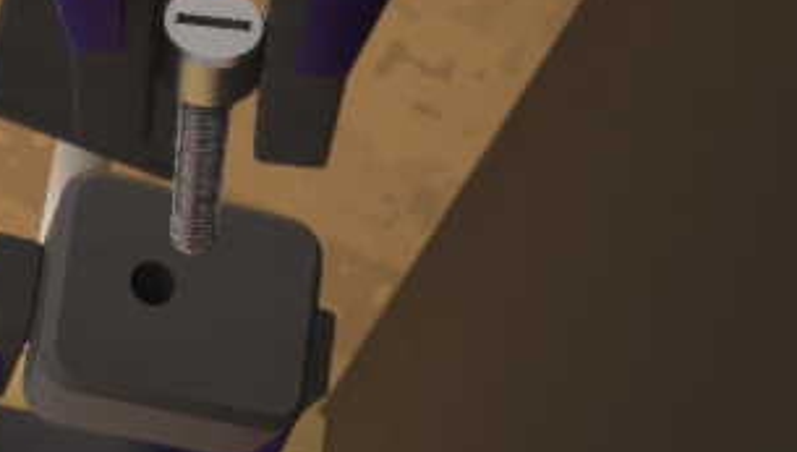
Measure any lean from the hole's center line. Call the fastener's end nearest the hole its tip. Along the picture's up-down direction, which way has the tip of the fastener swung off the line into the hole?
Downward

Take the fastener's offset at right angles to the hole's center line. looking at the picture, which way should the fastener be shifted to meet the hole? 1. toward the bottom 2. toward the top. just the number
2

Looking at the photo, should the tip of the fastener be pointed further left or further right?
It should be pointed further left.

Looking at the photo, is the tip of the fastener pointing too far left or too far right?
It's pointing too far right.

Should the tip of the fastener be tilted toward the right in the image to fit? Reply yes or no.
no
